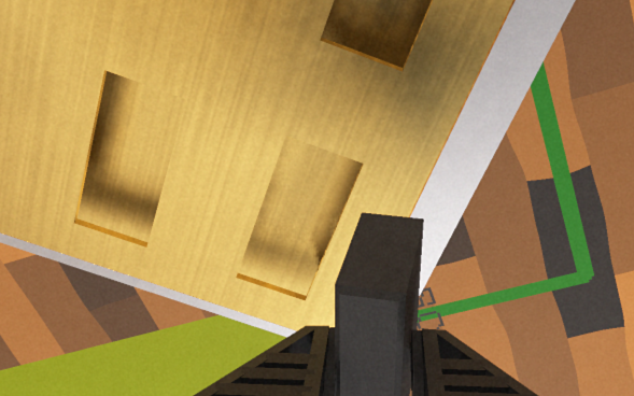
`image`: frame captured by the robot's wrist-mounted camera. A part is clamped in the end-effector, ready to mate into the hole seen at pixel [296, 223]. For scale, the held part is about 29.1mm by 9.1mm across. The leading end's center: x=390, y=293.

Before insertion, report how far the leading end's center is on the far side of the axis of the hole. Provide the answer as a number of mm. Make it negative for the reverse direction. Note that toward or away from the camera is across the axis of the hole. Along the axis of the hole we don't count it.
-12.9
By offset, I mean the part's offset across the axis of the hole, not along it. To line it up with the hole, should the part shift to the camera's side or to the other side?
the other side
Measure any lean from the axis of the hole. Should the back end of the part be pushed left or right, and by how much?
Right, 7°
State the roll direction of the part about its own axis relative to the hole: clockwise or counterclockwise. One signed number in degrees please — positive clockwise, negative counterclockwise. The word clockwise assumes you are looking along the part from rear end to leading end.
-20
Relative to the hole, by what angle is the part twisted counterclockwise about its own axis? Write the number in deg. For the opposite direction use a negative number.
20
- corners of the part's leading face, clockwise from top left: x=368, y=215, x=418, y=220, x=409, y=364, x=365, y=358
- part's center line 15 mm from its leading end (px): x=373, y=355
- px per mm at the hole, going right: 4.9
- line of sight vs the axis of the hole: 32°
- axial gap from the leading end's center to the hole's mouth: 37.0 mm
